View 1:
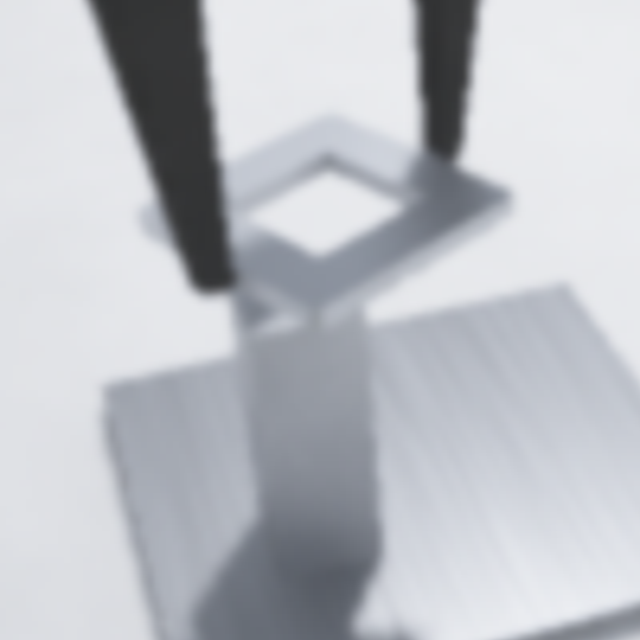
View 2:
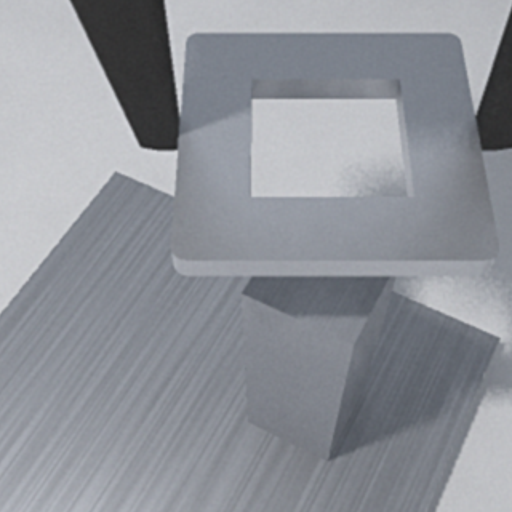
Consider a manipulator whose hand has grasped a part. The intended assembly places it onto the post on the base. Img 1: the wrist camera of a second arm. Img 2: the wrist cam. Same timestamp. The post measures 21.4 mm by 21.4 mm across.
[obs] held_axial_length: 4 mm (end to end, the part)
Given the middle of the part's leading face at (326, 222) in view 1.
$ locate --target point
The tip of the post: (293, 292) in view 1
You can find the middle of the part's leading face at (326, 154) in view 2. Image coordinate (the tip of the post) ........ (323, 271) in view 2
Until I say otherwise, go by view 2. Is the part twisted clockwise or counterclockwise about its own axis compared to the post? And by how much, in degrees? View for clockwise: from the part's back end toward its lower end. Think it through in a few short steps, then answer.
Across its lower end, its midline runs from (181, 154) to (472, 154)
Matched to the post, that would run from (201, 104) to (464, 208)
So it's rolled about 28° counterclockwise
Answer: 28° counterclockwise
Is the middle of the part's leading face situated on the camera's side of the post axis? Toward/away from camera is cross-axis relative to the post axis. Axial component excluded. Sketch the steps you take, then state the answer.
View 2: lower end at (326, 154), post at (323, 271)
View 1: lower end at (326, 222), post at (293, 292)
Let g be the gap along the axis, d the offset away from view 2's camera, and s the offset to the right in view 2
s ≈ -1.8 mm
In view 2 it looks 18.7 mm out along the axis: 0.55 g + 0.84 d + 0.01 s = 18.7
In view 1 it looks 11.2 mm out along the axis: 0.83 g - 0.48 d - 0.29 s = 11.2
Solving: g = 18.7 mm, d = 10.1 mm
Answer: No
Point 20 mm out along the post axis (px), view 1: (283, 197)
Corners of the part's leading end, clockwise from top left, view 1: (135, 232), (332, 131), (520, 214), (318, 335)
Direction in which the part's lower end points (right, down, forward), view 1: [0.05, 0.76, 0.64]
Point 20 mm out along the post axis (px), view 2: (332, 200)
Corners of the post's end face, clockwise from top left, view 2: (296, 206), (403, 250), (353, 344), (241, 293)
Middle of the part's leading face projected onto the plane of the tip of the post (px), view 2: (319, 224)
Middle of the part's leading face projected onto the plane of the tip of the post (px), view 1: (334, 312)
